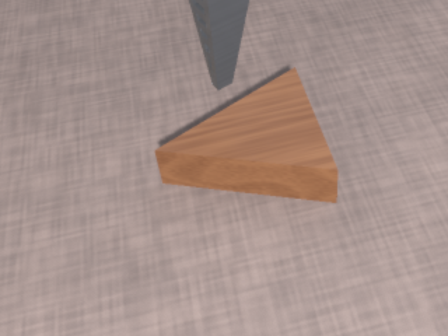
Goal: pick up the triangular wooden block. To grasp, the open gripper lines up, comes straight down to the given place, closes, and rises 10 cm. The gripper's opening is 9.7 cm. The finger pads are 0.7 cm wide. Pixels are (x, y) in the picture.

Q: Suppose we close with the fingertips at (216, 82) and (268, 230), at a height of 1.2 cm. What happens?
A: It's held firmly, and lifts cleanly.
